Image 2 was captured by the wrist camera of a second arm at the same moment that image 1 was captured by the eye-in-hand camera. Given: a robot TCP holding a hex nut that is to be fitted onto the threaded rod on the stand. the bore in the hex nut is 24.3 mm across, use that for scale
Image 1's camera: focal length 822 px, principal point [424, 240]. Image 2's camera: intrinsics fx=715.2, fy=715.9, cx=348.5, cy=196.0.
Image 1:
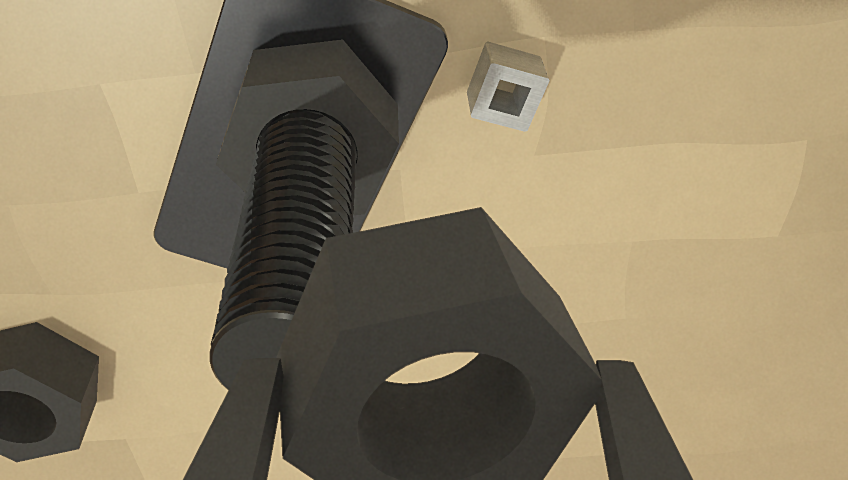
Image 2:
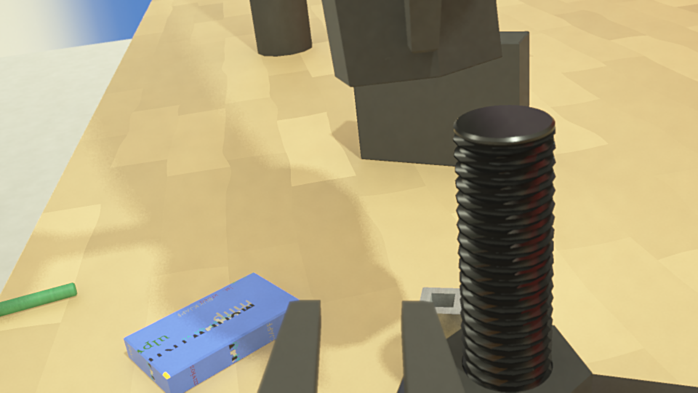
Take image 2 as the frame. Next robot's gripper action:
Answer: Tilt the hex nut's rear end 5° to the right and 8° toward the viewer, pivoting on its leading end. Move the hex nut 20.7 mm to the right and 20.5 mm toward the viewer. Then guide it straight on.
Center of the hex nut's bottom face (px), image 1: [420, 324]
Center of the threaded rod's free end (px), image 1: [276, 364]
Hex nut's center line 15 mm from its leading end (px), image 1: [439, 393]
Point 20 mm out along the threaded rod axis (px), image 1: [263, 459]
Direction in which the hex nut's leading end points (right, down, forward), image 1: [-0.18, -0.55, 0.82]
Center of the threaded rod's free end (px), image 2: [503, 120]
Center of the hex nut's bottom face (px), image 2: [414, 67]
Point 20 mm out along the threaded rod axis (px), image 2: [502, 34]
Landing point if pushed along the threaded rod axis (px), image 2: [416, 97]
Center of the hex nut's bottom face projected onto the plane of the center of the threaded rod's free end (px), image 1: [418, 290]

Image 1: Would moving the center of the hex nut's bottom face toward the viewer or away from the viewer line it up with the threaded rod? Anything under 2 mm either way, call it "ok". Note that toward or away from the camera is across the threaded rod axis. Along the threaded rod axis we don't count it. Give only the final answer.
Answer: Away

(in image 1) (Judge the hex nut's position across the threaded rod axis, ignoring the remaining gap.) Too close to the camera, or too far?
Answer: Too close.
